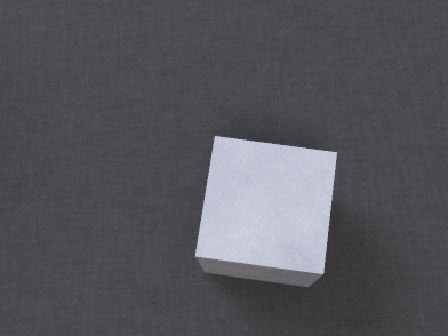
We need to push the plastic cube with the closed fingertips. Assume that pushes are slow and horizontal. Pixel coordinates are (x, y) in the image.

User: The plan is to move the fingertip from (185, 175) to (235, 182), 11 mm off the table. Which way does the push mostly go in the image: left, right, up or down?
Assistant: right

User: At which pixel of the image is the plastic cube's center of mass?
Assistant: (265, 217)

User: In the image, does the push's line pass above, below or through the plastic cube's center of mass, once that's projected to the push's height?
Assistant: Above it

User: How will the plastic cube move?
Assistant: It slides, and turns clockwise by about 10° (seen from above).
